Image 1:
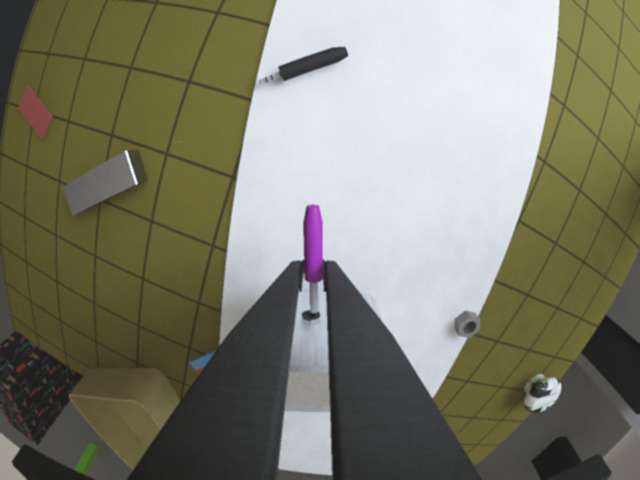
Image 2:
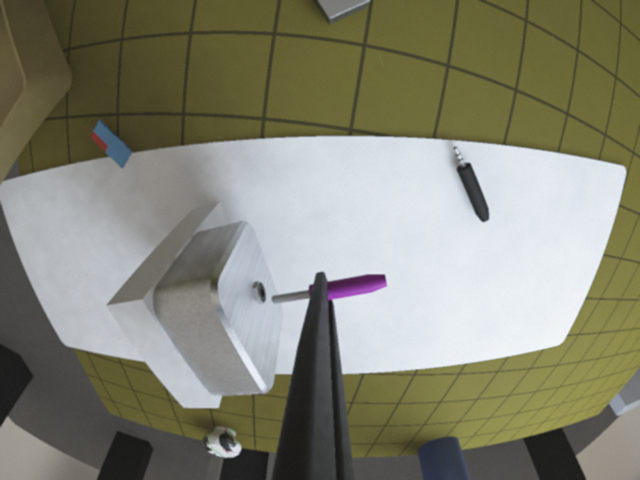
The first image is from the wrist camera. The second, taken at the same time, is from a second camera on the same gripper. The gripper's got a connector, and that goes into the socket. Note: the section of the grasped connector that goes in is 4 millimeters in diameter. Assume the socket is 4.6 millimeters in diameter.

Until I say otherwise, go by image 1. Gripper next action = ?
Swing the connector's back end 2.4° away from the camera, pivoting on its tip. Shift the connector 1.5 mm left and 5.2 mm away from the camera. Then slide it straight in.
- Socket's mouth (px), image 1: (311, 315)
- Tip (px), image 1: (314, 311)
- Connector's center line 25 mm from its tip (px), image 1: (313, 264)
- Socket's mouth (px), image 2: (262, 292)
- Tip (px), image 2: (272, 299)
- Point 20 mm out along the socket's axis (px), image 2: (303, 284)
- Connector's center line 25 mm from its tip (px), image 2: (326, 291)
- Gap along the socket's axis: 5.3 mm
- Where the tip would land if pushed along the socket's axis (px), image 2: (261, 301)
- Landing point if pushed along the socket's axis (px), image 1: (314, 320)
